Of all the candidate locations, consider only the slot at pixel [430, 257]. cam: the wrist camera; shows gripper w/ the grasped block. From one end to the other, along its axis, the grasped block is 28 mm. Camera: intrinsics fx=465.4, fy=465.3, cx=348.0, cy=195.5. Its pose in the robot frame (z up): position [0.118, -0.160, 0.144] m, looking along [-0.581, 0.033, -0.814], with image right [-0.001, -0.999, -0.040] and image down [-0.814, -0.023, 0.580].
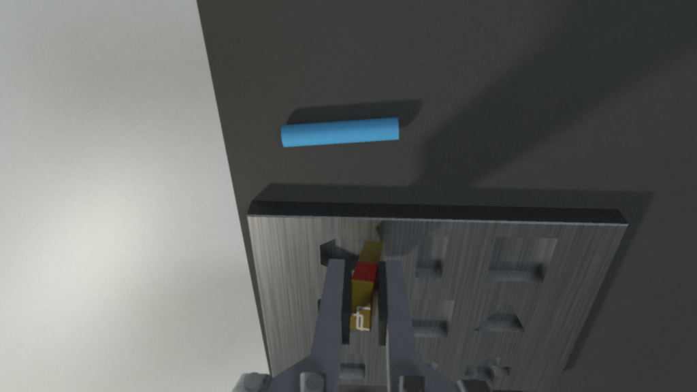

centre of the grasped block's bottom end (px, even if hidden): (373,262)
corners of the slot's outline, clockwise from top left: (419,235), (448,235), (441,279), (414,278)
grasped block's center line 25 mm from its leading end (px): (362,301)
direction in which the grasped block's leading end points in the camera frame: [0.20, -0.37, 0.91]
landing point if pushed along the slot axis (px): (373,252)

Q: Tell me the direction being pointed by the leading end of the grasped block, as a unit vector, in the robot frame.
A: [-0.23, -0.16, -0.96]

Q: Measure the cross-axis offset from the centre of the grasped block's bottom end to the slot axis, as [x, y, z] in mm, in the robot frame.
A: [-2.1, -22.1, 0.0]

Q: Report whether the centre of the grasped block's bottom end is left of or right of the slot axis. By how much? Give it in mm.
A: left, 21.7 mm

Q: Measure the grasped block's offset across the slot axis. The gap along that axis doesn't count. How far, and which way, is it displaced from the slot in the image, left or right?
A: 21.7 mm left

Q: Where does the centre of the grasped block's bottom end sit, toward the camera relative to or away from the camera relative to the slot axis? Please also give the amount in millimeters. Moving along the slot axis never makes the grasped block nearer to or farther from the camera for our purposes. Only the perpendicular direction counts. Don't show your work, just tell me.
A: toward, 4.9 mm

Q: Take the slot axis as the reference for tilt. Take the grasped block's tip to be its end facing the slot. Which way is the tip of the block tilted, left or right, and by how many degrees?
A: Right, 7 degrees

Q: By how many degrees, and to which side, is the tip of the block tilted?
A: 7° to the right

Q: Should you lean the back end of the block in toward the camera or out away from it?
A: away

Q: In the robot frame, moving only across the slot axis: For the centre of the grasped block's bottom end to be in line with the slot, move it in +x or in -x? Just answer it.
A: -x
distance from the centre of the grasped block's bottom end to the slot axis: 22.2 mm
